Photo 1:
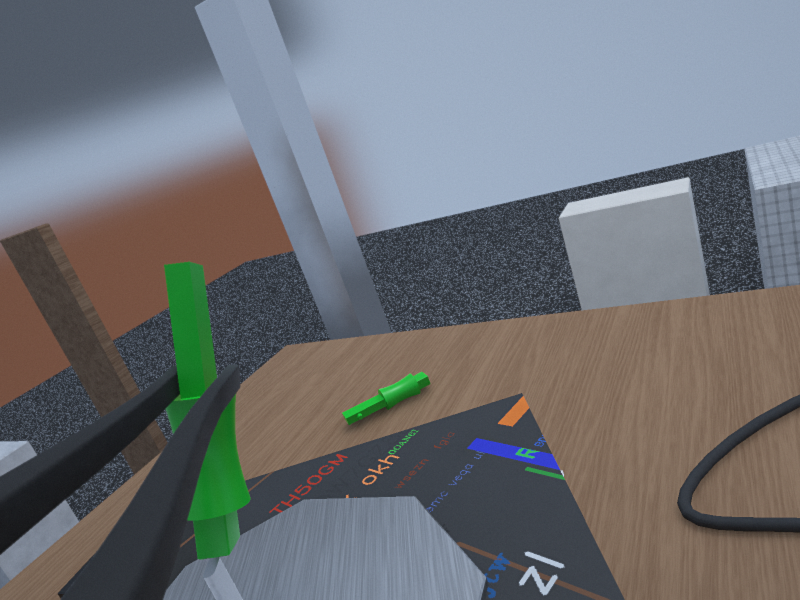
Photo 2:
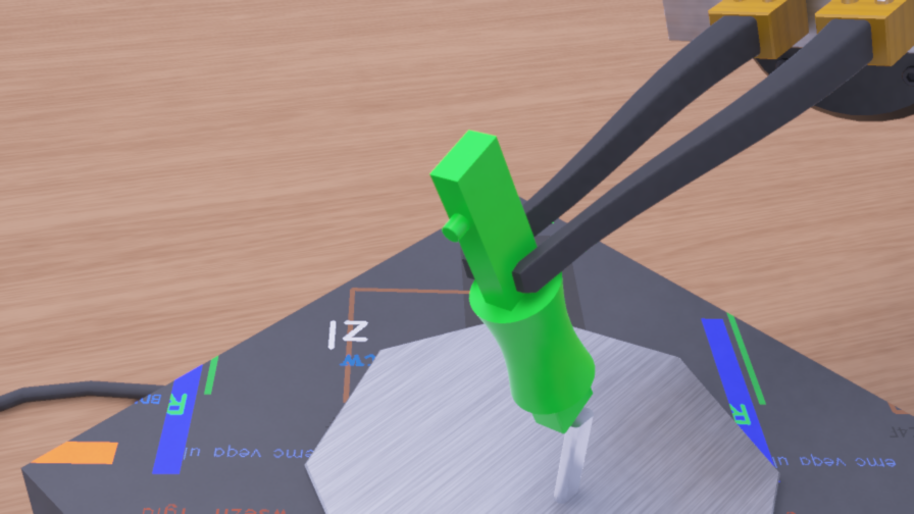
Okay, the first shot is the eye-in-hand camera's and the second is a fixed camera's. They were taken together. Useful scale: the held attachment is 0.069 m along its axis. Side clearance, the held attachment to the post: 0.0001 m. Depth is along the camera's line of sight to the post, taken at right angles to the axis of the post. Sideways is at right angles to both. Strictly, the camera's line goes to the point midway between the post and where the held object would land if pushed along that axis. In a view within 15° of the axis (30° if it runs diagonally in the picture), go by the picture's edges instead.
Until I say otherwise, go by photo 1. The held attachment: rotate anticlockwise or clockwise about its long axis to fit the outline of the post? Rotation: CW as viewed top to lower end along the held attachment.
Clockwise
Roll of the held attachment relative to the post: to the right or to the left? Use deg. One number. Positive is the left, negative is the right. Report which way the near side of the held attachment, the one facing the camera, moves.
-6
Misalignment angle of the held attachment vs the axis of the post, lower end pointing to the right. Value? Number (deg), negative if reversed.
-20
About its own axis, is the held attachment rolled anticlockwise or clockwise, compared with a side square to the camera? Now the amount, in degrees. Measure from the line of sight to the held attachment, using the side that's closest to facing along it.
Clockwise, 17 deg
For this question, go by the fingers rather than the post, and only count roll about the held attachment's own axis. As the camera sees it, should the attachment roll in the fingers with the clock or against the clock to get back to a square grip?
with the clock
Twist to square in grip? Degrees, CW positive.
+2°
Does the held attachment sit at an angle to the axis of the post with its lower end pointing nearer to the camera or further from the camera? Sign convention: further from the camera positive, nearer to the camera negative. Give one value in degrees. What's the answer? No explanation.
-11
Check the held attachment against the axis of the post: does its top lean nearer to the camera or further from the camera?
Further
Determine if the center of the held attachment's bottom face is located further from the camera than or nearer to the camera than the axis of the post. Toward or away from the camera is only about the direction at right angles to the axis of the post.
Further
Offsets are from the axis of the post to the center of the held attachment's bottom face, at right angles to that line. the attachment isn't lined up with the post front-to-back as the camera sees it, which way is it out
back, away from the camera
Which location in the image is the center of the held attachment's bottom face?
(219, 548)
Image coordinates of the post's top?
(211, 566)
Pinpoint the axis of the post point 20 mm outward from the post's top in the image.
(174, 501)
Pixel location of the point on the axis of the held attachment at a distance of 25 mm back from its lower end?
(207, 445)
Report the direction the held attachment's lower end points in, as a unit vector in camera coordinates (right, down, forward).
[0.13, 0.99, -0.01]
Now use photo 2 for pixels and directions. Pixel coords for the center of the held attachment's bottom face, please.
(564, 408)
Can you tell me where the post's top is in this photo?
(580, 417)
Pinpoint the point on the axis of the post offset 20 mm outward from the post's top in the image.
(594, 345)
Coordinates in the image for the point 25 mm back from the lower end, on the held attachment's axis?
(533, 329)
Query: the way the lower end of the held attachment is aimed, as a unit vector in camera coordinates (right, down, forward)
[0.31, 0.68, 0.66]
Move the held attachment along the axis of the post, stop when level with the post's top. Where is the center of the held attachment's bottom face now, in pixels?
(563, 416)
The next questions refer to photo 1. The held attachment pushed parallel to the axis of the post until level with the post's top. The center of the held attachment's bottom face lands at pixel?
(224, 556)
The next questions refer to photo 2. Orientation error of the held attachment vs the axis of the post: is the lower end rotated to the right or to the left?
Right
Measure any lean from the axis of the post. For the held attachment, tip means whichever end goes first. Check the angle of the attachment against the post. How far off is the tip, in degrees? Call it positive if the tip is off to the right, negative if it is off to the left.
+19°
